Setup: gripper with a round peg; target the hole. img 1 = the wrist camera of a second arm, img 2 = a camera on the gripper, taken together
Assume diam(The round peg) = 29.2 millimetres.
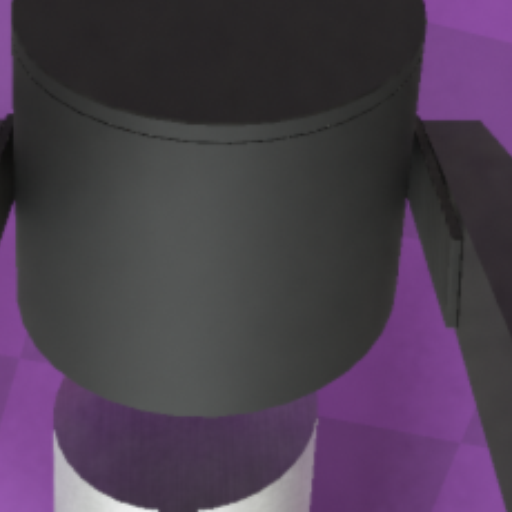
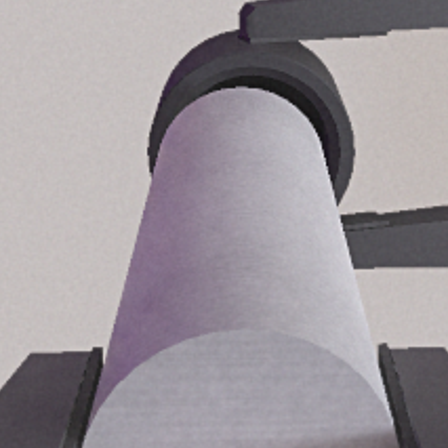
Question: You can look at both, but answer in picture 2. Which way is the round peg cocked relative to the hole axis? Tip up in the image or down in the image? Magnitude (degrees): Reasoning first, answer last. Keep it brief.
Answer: Tip at (241, 168)
50 mm back along its center line: (241, 251)
If it were straight, that would be at (241, 249)
The difference has a component of 1.8 px down in the image
At about 6.81 px/mm, that's 1.8 / 6.81 = 0.3 mm
Its back end leans asin(0.3 / 50) = 0° that way
Answer: 0 degrees

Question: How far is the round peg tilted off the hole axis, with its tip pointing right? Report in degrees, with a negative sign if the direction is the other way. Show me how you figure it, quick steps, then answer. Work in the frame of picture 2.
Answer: Tip at (241, 168)
50 mm back along its center line: (241, 251)
If it were straight, that would be at (241, 249)
The difference has a component of 0.4 px right
At about 7.17 px/mm, that's 0.4 / 7.17 = 0.1 mm
Its back end leans asin(0.1 / 50) = 0° that way
Answer: 0

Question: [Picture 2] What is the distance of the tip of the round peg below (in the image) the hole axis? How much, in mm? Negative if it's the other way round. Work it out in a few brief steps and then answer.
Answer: Tip at (241, 168), hole at (252, 153)
Gap along the axis ≈ 20.3 mm
Pushed straight in, it lands at (241, 144)
Its miss has a component of 9.2 px up in the image
Scale that way ≈ 5.12 px/mm
Offset = 9.2 / 5.12 = 1.8 mm
Answer: -1.8

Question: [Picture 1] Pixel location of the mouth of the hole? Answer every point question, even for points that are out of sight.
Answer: (210, 274)

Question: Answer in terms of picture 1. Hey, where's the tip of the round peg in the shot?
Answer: (187, 403)

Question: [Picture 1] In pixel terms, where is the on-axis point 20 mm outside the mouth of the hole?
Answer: (203, 415)

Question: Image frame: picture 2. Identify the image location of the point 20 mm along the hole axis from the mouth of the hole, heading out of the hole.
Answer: (253, 177)

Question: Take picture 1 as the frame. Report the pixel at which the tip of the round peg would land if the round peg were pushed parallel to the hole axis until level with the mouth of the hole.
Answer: (193, 260)

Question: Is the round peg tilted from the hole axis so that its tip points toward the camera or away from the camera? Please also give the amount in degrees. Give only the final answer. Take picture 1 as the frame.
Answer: 0 degrees

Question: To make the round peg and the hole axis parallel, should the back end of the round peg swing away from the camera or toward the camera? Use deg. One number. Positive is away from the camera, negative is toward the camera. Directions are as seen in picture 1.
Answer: 0

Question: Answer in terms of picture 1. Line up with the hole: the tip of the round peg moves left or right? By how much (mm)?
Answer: 1.8 mm right

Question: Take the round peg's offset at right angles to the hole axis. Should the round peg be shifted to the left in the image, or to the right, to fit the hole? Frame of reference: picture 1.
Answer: It should be shifted to the right.
